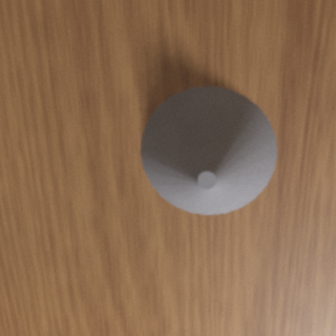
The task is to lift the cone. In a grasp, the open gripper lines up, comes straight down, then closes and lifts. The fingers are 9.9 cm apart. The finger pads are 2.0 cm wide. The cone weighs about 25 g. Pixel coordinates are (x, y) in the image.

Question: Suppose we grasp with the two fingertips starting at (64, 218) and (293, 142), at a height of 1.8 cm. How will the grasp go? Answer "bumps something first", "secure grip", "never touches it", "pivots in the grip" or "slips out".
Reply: slips out
